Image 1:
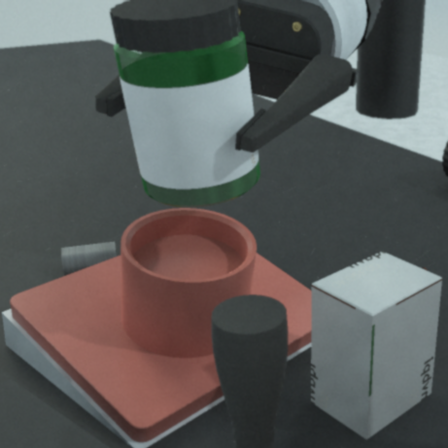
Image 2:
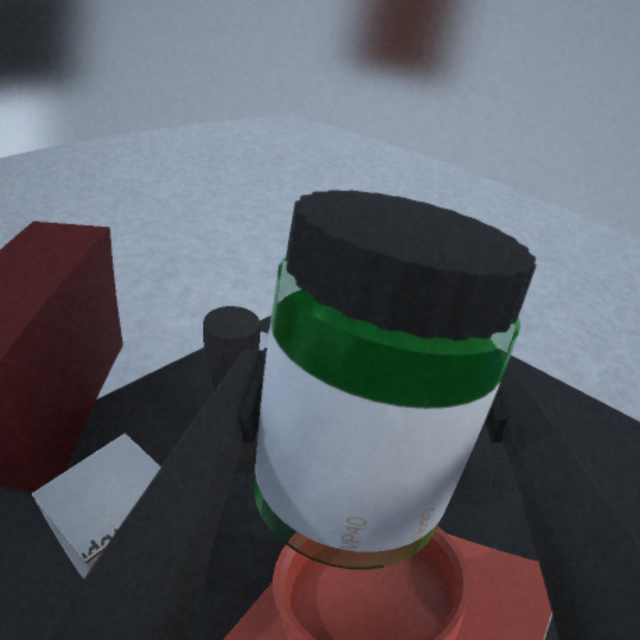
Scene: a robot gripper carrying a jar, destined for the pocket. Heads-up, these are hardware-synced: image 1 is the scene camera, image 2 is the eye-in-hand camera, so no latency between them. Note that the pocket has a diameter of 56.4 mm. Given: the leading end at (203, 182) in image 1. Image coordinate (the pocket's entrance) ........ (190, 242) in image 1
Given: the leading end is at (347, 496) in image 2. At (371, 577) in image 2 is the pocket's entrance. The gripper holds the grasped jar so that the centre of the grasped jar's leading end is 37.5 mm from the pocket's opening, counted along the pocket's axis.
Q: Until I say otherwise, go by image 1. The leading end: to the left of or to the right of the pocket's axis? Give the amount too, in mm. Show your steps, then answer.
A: Leading end at (203, 182), pocket at (190, 242)
Gap along the axis ≈ 37.5 mm
Pushed straight in, it lands at (198, 250)
Its miss has a component of 8.9 px to the right
Scale that way ≈ 2.11 px/mm
Offset = 8.9 / 2.11 = 4.2 mm
Answer: right, 4.2 mm

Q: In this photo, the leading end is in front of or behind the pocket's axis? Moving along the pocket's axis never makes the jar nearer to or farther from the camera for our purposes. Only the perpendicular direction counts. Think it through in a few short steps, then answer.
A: Image 1: leading end at (203, 182), pocket at (190, 242)
Image 2: leading end at (347, 496), pocket at (371, 577)
Let g be the gap along the axis, d the offset away from image 1's camera, and s the offset to the right in image 1
s ≈ 4.2 mm
In image 1 it looks 27.6 mm out along the axis: 0.83 g + 0.56 d = 27.6
In image 2 it looks 23.1 mm out along the axis: 0.52 g - 0.8 d - 0.31 s = 23.1
Solving: g = 37.4 mm, d = -6.2 mm
Answer: in front

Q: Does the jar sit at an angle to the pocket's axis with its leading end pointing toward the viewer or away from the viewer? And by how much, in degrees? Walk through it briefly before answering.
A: If it were straight, the jar would be seen about 61° from end-on
It's seen about 65° from end-on
Its back end leans 65 - 61 = 4° away from the viewer, so its leading end points toward the viewer
Answer: toward, 4 degrees
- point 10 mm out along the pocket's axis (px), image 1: (191, 225)
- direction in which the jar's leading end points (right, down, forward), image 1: [0.03, 0.86, 0.51]
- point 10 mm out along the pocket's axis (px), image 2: (370, 561)
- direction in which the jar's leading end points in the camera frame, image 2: [-0.22, 0.90, 0.38]
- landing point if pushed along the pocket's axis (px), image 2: (352, 567)
